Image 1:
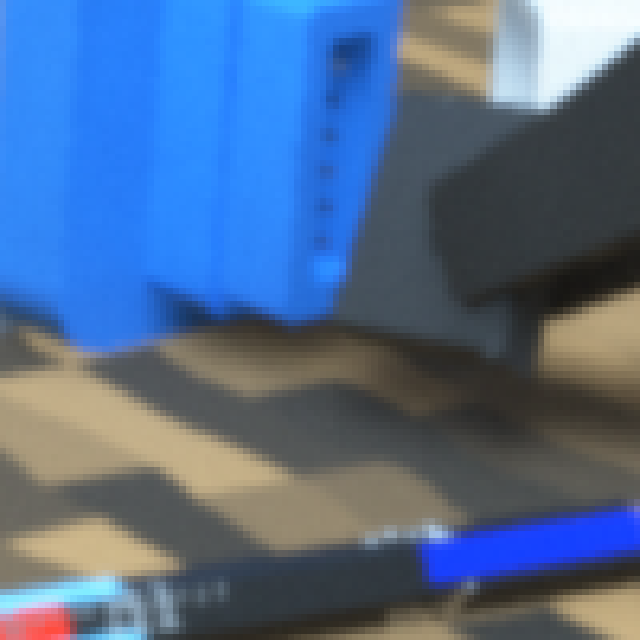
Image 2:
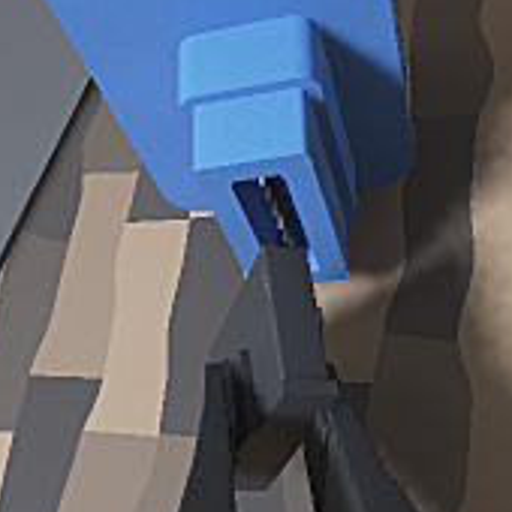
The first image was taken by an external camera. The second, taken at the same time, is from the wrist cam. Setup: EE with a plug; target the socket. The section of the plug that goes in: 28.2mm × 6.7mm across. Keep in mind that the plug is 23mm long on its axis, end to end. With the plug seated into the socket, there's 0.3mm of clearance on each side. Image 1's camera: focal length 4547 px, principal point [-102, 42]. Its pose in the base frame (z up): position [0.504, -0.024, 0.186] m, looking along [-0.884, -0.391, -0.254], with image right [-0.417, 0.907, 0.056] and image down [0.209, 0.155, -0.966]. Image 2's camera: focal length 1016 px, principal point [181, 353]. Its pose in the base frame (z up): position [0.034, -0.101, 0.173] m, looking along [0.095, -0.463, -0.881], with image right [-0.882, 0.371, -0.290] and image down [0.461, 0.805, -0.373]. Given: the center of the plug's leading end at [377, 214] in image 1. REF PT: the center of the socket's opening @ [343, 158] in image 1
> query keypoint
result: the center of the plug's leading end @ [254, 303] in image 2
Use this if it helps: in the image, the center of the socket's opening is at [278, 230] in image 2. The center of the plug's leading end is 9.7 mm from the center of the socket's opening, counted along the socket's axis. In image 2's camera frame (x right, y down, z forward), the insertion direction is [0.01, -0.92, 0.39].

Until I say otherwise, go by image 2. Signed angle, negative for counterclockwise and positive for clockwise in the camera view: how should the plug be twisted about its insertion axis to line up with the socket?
-31°
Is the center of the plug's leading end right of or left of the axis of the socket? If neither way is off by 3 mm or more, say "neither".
left
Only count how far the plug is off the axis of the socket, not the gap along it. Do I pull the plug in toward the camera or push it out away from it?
Pull it in toward the camera, 4 mm.
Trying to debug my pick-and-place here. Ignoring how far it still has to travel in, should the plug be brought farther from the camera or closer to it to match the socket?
Closer
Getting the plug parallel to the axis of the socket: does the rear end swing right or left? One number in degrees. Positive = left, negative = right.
6
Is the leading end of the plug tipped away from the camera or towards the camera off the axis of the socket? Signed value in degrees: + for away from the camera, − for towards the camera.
7
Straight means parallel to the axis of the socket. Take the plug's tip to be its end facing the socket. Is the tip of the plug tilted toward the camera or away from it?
away
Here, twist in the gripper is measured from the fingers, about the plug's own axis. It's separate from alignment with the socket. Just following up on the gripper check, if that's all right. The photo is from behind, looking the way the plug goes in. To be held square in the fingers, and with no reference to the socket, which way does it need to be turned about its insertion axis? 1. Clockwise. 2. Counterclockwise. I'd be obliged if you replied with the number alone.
2
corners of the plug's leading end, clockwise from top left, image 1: [400, 86], [429, 108], [355, 341], [325, 322]
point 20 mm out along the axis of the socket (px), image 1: [476, 202]
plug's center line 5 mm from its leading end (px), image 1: [414, 220]
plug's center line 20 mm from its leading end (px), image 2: [271, 425]
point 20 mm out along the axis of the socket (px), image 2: [282, 356]
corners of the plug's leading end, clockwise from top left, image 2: [261, 243], [308, 247], [248, 353], [208, 351]
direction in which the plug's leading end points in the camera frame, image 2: [-0.08, -0.86, 0.51]
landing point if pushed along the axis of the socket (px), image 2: [253, 244]
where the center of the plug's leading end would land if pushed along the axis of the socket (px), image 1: [314, 192]
